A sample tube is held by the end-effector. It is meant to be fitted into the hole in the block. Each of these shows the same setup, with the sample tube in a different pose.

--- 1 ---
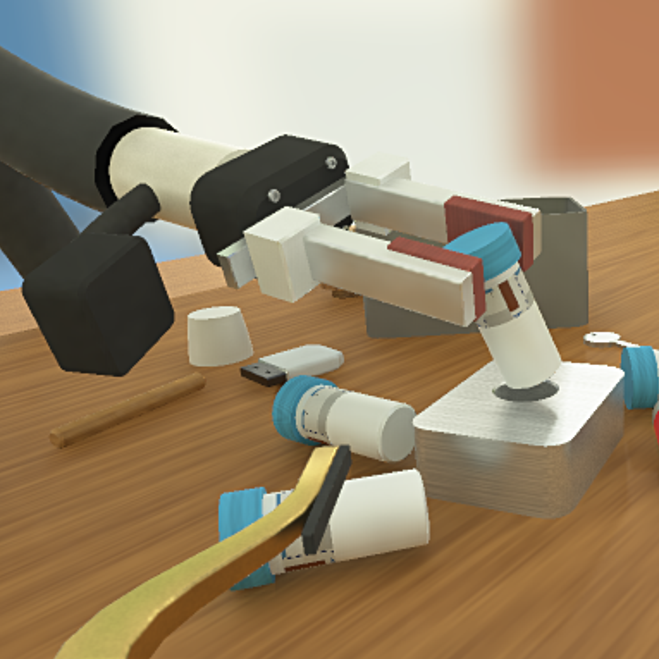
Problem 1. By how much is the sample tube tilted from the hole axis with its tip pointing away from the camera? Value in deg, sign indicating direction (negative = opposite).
8
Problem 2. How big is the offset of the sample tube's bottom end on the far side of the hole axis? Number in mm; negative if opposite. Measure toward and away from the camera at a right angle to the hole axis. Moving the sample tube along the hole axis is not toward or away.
-1.8
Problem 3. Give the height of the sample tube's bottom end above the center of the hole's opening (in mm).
7.6 mm

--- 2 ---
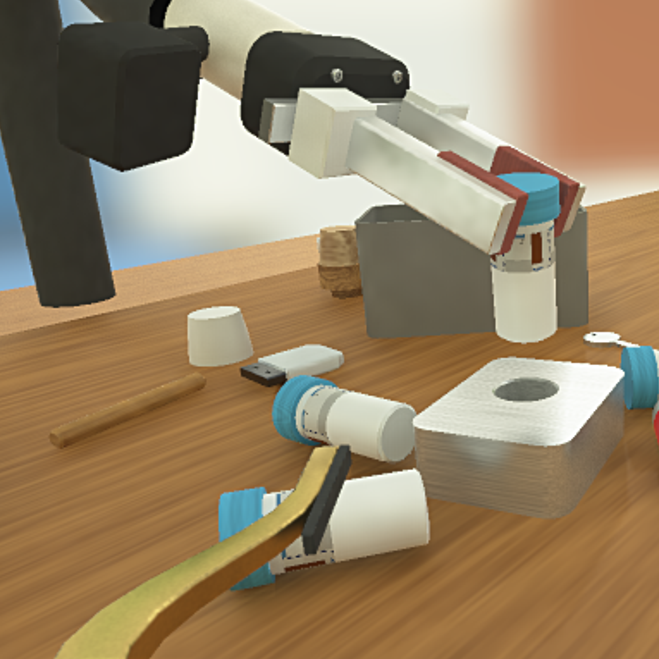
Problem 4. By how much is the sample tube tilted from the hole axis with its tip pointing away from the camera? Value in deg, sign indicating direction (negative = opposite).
9
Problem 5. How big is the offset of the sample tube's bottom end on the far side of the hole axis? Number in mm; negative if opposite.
2.2
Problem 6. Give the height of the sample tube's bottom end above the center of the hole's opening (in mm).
24.5 mm

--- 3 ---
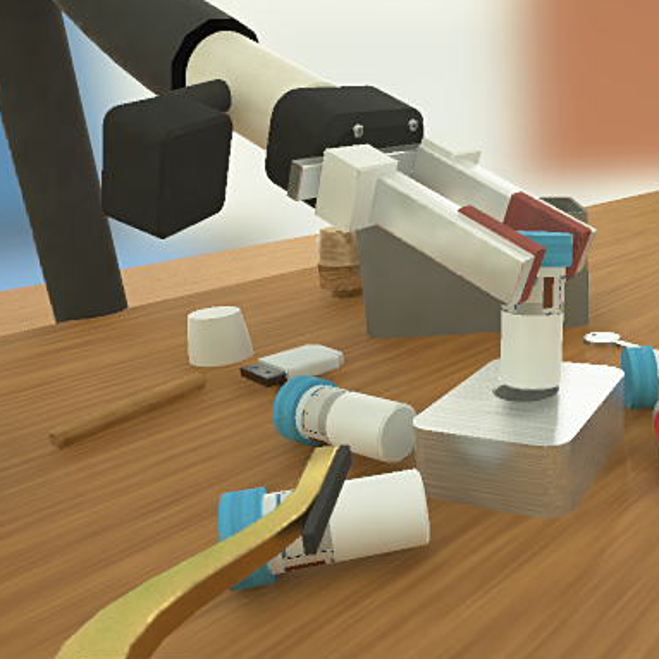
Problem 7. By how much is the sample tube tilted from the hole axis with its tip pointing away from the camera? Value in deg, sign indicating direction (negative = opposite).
-6
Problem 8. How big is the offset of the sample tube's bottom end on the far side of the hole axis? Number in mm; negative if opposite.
-2.4
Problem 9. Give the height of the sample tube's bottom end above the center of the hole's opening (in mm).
3.6 mm

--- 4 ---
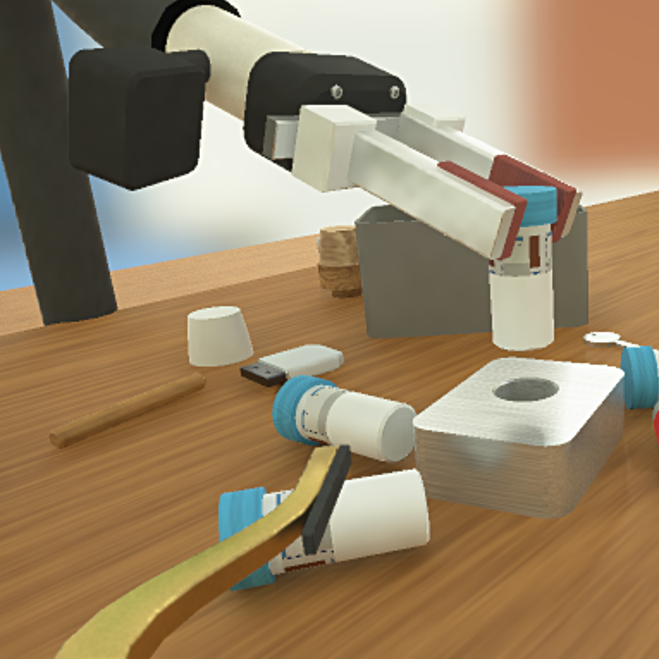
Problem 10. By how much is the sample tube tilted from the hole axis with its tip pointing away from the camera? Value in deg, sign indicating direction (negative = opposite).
0
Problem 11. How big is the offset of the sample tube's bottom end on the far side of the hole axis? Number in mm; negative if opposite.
-0.2
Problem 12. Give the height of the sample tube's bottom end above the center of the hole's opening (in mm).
20.3 mm

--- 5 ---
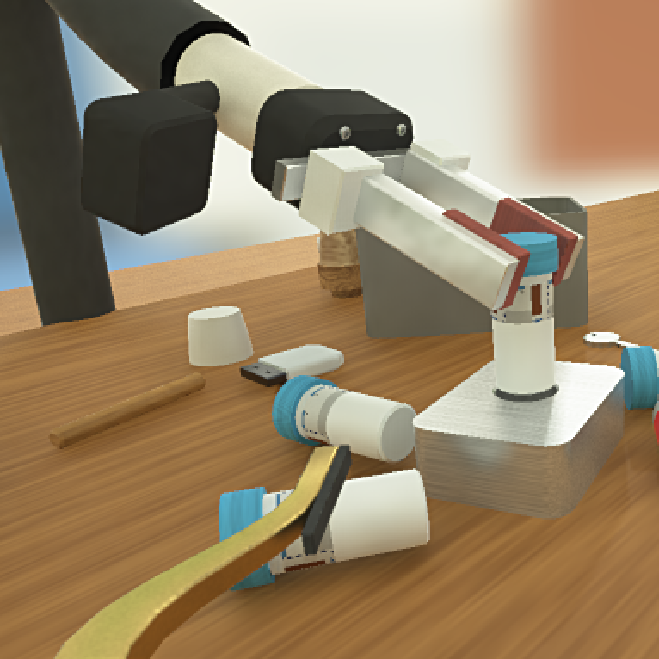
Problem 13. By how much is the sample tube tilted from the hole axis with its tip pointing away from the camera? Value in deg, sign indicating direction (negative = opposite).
0
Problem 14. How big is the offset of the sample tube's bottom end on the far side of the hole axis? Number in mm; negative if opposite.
0.0
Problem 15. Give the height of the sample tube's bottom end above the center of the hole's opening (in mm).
1.8 mm

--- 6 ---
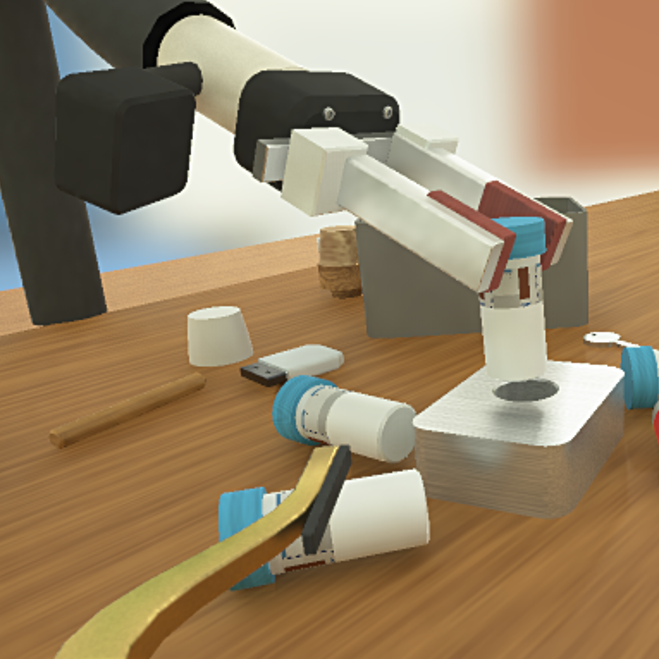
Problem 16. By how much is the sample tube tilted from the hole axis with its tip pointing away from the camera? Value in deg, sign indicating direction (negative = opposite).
-1
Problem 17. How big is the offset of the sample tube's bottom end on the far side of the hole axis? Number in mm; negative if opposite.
-4.5
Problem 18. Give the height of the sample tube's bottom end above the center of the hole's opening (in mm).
9.0 mm

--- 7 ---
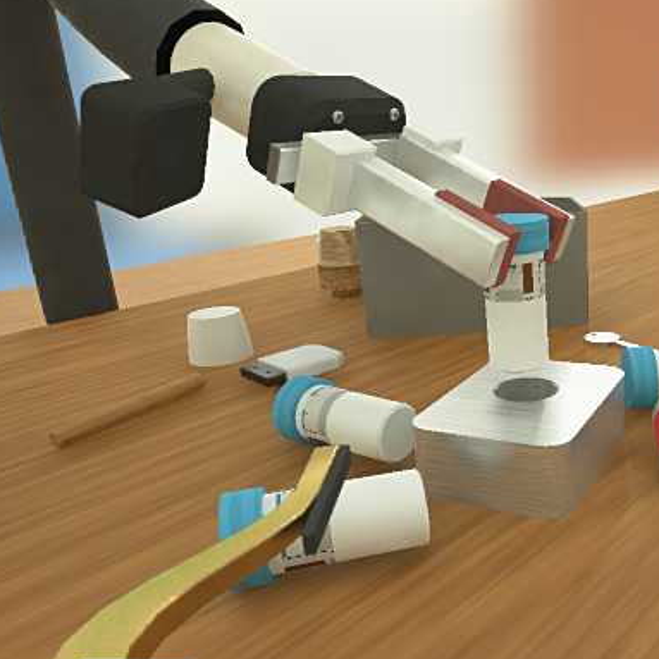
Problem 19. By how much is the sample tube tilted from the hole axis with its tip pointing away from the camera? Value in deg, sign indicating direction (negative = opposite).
0
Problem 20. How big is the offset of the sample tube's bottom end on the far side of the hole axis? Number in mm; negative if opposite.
7.5
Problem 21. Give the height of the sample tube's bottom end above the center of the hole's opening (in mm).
8.7 mm

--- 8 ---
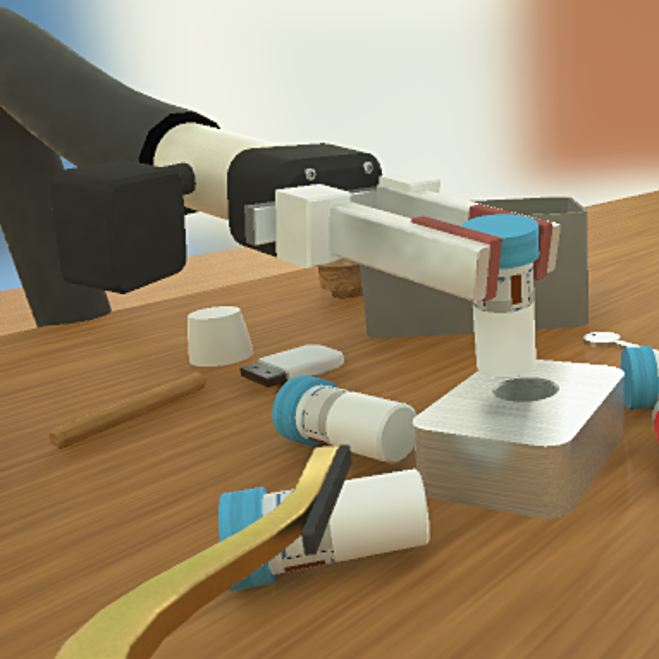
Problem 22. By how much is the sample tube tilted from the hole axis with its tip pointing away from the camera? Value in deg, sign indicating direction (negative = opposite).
9
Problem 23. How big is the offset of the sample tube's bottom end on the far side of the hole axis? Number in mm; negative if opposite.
6.5
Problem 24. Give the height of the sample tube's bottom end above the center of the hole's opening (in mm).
8.4 mm
